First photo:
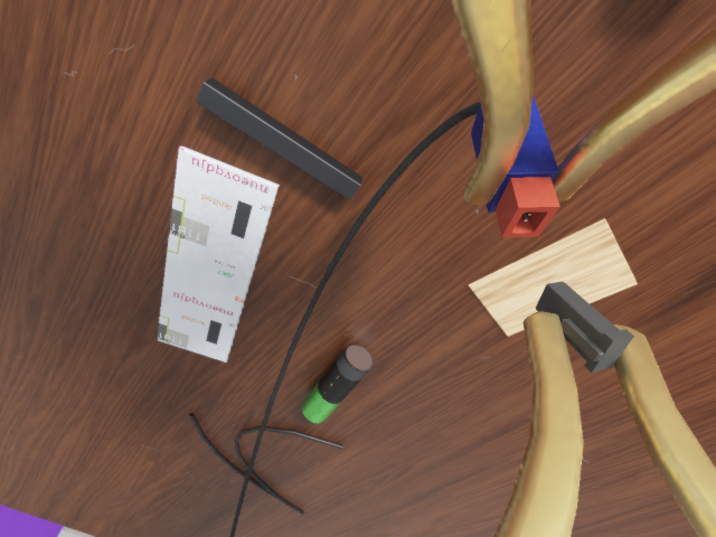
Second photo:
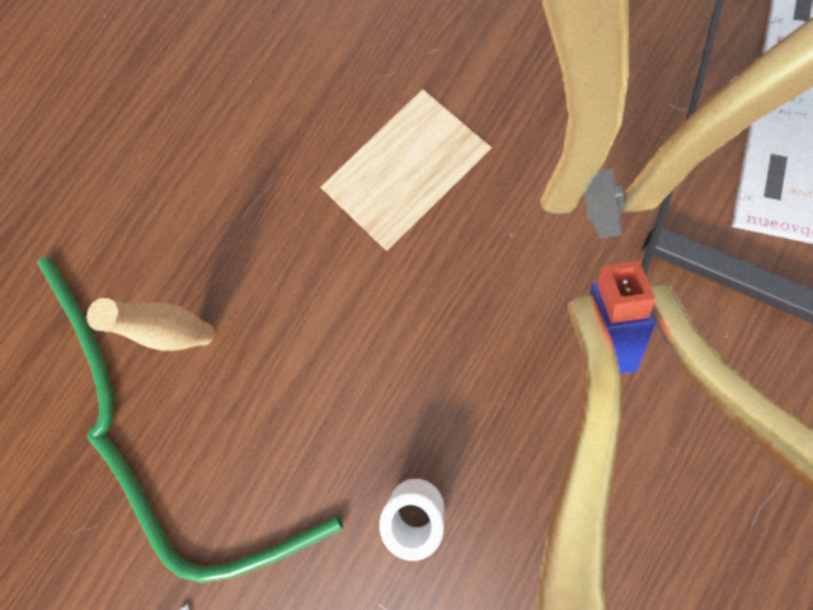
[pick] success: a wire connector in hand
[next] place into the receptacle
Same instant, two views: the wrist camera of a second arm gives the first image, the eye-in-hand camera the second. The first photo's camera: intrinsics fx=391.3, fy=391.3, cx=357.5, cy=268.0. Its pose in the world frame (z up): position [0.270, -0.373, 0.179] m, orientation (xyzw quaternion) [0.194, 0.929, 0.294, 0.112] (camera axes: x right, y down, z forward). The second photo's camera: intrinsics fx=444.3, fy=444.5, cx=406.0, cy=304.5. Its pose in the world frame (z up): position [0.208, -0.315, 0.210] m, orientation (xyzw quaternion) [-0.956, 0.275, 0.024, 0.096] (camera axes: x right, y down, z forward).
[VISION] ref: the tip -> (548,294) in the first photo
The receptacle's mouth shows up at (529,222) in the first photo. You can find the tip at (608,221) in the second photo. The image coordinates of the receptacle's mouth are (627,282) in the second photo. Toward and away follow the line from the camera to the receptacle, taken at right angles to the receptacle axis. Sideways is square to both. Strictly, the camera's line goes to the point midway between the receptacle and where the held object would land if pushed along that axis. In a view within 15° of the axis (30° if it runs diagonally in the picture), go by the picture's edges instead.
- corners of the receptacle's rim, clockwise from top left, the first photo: (523,212), (548,211), (534,232), (511,233)
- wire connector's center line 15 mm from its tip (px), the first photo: (596,340)
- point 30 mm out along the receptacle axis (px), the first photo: (562,346)
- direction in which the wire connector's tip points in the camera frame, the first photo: [-0.31, -0.59, 0.75]
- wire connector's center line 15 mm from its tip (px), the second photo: (602,200)
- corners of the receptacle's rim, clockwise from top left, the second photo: (611,271), (633,267), (645,293), (621,297)
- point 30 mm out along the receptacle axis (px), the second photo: (651,192)
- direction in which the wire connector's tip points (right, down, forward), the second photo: [0.49, 0.14, 0.86]
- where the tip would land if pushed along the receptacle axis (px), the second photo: (601,261)
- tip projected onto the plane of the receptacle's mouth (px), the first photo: (533,240)
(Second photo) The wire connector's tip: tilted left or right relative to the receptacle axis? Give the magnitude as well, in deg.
right, 6.5°
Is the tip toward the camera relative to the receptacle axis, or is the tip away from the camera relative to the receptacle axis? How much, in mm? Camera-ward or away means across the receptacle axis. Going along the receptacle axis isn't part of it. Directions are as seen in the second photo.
away, 5.5 mm
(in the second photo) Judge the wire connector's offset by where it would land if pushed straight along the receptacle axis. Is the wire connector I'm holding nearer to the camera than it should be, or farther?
It's farther than it should be.
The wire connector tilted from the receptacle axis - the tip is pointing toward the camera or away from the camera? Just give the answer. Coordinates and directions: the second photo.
away
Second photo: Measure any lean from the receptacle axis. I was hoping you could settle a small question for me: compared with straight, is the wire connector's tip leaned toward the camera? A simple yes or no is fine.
No
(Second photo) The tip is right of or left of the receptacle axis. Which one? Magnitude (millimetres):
left, 7.1 mm
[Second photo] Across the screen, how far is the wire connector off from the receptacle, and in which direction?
7.1 mm to the left
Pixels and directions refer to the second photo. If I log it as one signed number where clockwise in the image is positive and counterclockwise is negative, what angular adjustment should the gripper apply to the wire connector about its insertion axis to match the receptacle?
-10.1°
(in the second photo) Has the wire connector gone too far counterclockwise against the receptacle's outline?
No
